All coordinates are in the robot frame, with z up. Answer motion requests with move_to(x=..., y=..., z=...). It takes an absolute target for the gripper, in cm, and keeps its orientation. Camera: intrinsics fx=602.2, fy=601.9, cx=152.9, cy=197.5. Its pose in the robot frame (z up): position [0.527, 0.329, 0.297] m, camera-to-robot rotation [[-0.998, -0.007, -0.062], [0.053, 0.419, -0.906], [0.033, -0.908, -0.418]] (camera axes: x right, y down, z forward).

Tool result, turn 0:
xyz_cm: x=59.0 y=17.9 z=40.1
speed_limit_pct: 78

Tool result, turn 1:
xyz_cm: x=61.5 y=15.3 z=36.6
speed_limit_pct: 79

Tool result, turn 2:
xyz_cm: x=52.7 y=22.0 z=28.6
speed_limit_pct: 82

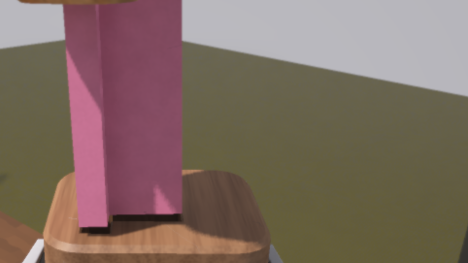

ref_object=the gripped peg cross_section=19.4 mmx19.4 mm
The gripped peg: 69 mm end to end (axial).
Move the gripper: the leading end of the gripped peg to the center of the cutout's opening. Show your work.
Now at x=52.7 y=22.0 z=28.6
Move by x=0.0 y=-0.2 z=-0.2
x: 52.7 + 0.0 = 52.7
y: 22.0 - 0.2 = 21.8
z: 28.6 - 0.2 = 28.4
So: move_to(x=52.7, y=21.8, z=28.4)
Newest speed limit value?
82%
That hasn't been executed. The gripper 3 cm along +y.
move_to(x=52.7, y=25.0, z=28.6)
